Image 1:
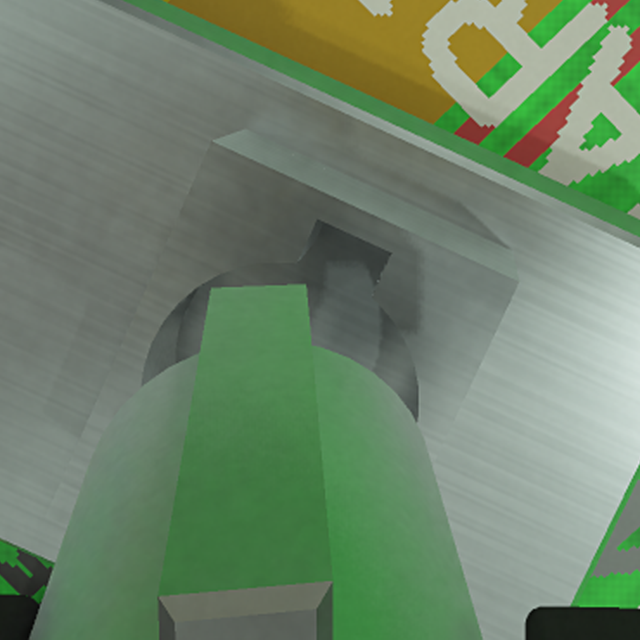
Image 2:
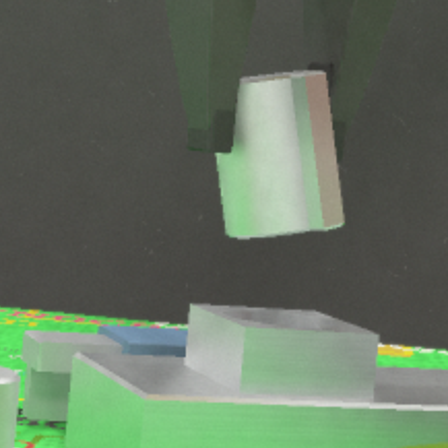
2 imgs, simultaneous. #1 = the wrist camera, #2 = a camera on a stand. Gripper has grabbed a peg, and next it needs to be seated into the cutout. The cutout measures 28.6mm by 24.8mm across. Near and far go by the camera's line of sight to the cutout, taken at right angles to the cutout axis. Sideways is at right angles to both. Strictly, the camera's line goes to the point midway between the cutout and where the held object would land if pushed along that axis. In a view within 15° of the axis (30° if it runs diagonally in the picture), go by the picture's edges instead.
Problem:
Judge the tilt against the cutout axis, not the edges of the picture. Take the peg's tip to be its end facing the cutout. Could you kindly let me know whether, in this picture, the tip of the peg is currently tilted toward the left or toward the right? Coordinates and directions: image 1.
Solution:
The tip is tilted toward the left.
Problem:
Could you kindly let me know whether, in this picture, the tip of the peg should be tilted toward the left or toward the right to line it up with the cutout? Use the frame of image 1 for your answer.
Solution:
The tip should be tilted toward the right.
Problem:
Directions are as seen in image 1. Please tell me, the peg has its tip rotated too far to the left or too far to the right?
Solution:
Too far to the left.
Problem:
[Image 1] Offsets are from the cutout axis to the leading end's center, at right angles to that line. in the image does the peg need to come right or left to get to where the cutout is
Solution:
left
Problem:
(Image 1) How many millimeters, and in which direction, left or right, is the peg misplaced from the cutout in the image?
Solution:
2.2 mm, right
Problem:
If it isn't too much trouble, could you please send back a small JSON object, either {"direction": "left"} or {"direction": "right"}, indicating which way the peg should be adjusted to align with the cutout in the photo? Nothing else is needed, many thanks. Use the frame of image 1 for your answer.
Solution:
{"direction": "left"}
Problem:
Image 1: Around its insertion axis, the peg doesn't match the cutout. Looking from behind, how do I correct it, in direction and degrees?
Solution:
Clockwise by 24.0°
